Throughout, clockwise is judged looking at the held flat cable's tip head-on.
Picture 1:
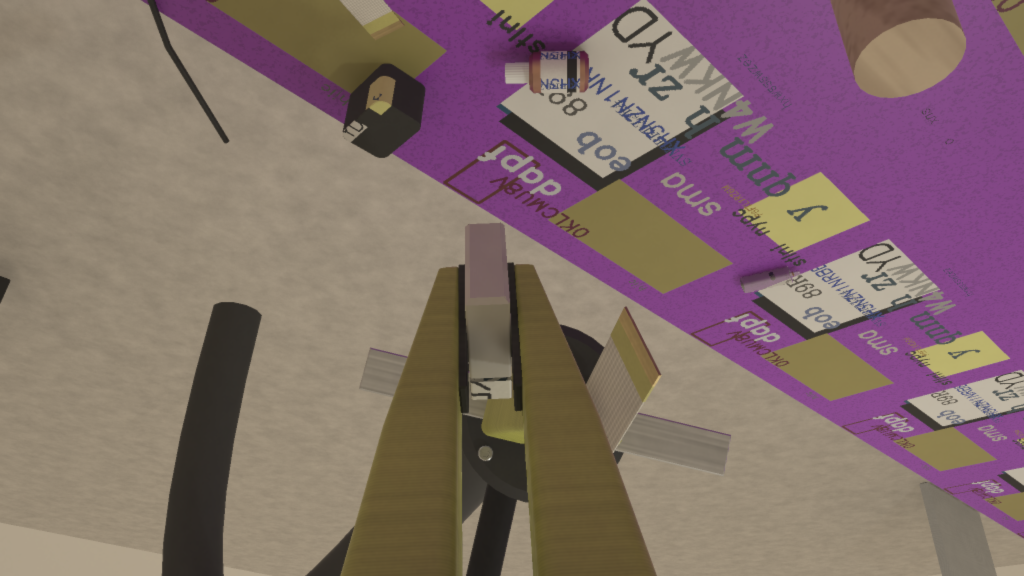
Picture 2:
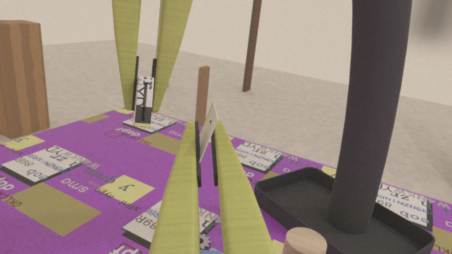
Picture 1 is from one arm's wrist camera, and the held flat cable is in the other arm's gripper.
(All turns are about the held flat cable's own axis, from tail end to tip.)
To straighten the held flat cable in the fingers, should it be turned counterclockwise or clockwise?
Clockwise
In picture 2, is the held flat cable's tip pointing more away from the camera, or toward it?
Away
